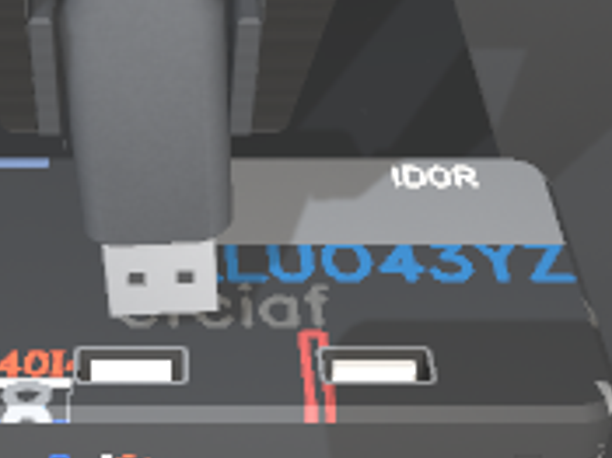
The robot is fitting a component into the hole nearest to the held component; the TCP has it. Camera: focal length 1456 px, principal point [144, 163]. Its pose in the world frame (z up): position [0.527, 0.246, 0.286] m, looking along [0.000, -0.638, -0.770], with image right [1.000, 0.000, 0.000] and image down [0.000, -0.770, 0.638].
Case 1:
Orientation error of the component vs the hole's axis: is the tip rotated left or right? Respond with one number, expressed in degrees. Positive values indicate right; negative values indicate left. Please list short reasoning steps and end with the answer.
Tip at [164, 300]
30 mm back along its center line: [146, 84]
If it were straight, that would be at [166, 83]
The difference has a component of 20.2 px left
At about 10.17 px/mm, that's 20.2 / 10.17 = 2.0 mm
Its tail end leans asin(2.0 / 30) = 4° that way, so its tip points right
Answer: +4

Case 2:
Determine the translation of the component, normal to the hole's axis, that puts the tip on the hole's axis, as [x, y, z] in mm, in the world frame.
[-3.7, 0.0, -0.8]

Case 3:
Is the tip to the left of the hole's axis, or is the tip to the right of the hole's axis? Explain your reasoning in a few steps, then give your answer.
Tip at [164, 300], hole at [131, 365]
Gap along the axis ≈ 11.4 mm
Pushed straight in, it lands at [163, 370]
Its miss has a component of 32.1 px right
Scale that way ≈ 8.57 px/mm
Offset = 32.1 / 8.57 = 3.7 mm
Answer: Right

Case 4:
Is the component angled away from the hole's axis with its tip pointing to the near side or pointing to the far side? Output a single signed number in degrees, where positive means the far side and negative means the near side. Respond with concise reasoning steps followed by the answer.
If it were straight, the component would be seen about 45° from end-on
It's seen about 45° from end-on
Its tail end leans 45 - 45 = 0°
Answer: 0

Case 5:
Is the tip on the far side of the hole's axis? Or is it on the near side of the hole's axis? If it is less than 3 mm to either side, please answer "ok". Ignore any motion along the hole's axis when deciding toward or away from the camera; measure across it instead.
ok

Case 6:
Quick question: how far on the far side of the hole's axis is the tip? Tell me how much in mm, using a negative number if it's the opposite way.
-0.8

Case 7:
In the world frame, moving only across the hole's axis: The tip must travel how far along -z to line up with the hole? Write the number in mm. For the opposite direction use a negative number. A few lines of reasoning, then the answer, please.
Move right ≈ -3.7 mm, along [1.00, 0.00, 0.00]
Move to the far side ≈ 0.8 mm, along [0.00, 0.00, -1.00]
z: -3.7 × 0.0 + 0.8 × -1.0 = -0.8 mm
Answer: +0.8

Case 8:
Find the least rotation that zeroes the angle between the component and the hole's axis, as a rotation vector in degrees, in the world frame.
[0, 0, -4]

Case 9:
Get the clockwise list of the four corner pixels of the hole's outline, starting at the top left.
[78, 349], [183, 349], [184, 380], [77, 380]

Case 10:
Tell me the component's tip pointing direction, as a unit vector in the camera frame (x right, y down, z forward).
[0.07, 0.77, 0.64]
